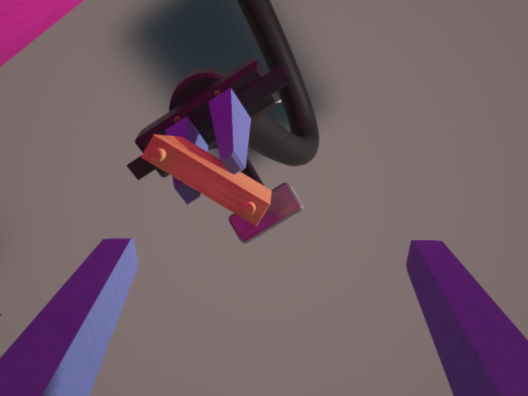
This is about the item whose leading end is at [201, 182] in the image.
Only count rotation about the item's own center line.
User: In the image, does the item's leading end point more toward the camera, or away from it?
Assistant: toward
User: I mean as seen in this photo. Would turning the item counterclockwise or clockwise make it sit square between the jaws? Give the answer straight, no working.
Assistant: clockwise
